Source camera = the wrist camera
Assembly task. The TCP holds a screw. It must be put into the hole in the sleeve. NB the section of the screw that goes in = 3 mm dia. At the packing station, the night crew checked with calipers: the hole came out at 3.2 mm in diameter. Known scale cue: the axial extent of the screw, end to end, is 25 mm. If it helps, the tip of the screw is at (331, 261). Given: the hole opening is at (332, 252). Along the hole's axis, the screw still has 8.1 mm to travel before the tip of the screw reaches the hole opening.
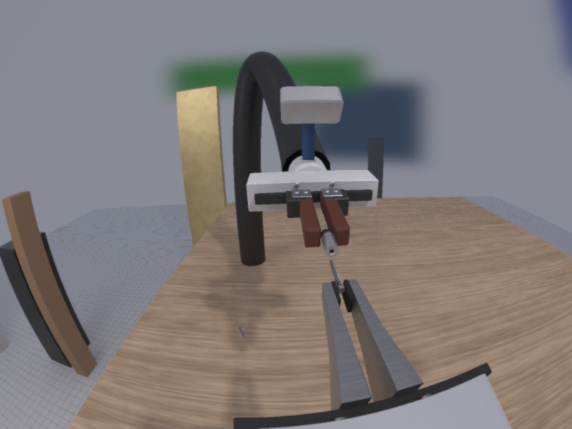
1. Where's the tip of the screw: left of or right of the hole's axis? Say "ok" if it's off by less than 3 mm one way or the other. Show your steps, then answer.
Leading end at (331, 261), hole at (332, 252)
Gap along the axis ≈ 8.1 mm
Pushed straight in, it lands at (329, 253)
Its miss has a component of 3.0 px left
Scale that way ≈ 1.56 px/mm
Offset = 3.0 / 1.56 = 1.9 mm
So: ok

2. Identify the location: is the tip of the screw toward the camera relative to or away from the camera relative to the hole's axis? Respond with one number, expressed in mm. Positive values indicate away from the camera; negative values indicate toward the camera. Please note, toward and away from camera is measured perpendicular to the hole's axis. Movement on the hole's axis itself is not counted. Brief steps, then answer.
Leading end at (331, 261), hole at (332, 252)
Gap along the axis ≈ 8.1 mm
Pushed straight in, it lands at (329, 253)
Its miss has a component of 0.8 px away from the camera
Scale that way ≈ 1.25 px/mm
Offset = 0.8 / 1.25 = 0.6 mm
So: 0.6

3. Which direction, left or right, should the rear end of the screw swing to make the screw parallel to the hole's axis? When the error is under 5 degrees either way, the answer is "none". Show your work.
Leading end at (331, 261)
20 mm back along its center line: (339, 284)
If it were straight, that would be at (337, 282)
The difference has a component of 1.2 px right
At about 1.79 px/mm, that's 1.2 / 1.79 = 0.7 mm
Its rear end leans asin(0.7 / 20) = 2° that way, so its leading end points left
So: none

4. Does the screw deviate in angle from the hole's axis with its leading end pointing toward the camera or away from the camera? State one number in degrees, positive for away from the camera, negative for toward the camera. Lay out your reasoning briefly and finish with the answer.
If it were straight, the screw would be seen about 38° from end-on
It's seen about 43° from end-on
Its rear end leans 43 - 38 = 5° away from the camera, so its leading end points toward the camera
So: -5

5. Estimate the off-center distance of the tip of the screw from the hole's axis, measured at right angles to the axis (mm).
2.0
